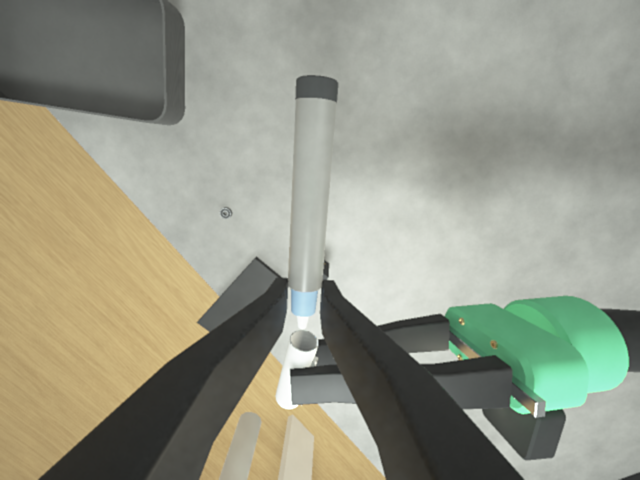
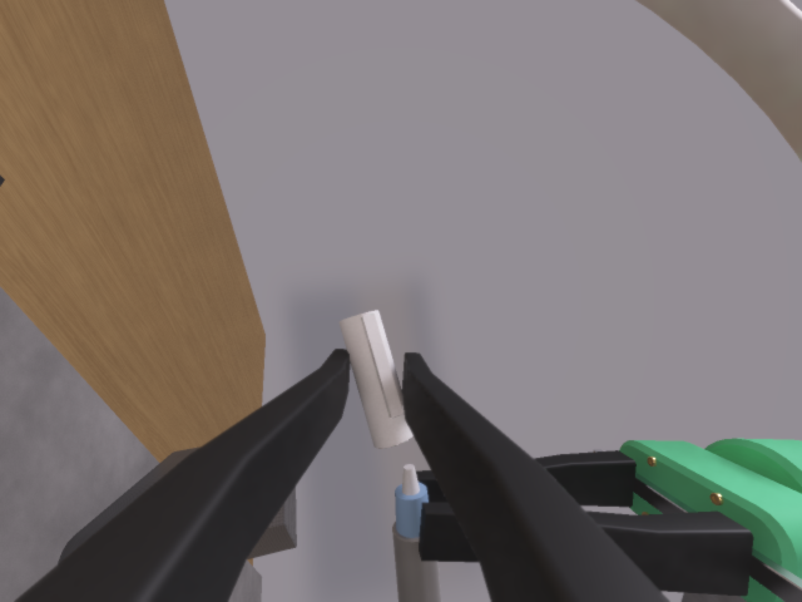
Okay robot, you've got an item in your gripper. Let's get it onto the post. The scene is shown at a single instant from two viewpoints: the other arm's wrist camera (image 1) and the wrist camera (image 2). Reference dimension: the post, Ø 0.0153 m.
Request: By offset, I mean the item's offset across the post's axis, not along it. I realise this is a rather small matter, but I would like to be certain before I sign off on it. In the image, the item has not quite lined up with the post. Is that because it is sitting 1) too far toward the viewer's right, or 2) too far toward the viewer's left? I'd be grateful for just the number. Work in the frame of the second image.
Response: 2
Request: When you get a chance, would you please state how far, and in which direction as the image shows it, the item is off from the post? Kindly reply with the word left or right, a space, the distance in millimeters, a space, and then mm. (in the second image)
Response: left 5.2 mm
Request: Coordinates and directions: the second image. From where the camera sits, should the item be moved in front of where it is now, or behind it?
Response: behind
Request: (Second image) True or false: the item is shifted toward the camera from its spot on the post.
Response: True
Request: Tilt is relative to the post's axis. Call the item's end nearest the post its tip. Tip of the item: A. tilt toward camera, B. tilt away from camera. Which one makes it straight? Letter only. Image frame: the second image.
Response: B
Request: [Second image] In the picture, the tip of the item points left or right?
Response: right
